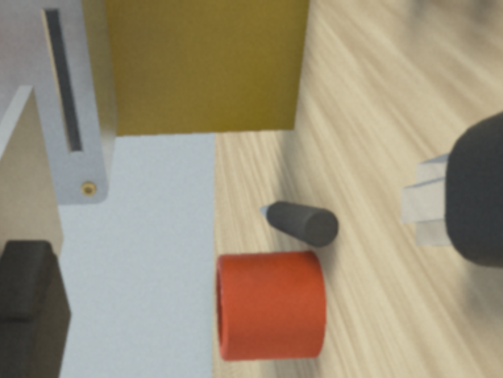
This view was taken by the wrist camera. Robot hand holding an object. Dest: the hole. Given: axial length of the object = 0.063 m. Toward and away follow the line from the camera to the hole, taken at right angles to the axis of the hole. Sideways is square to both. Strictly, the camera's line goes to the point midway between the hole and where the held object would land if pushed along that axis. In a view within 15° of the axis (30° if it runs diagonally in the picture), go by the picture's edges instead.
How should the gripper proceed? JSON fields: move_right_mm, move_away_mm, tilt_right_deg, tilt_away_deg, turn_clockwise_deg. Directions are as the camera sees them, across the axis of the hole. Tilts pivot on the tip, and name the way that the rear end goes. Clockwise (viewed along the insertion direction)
{"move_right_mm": -1.3, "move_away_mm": -2.5, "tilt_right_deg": 0, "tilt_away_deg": 0, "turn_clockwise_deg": -1}
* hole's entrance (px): (64, 88)
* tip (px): (44, 169)
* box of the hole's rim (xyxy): [43, 10, 81, 153]
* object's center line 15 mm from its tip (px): (31, 209)
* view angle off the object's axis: 31°
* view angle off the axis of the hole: 23°
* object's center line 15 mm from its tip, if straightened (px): (31, 209)
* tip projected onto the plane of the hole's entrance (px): (66, 99)
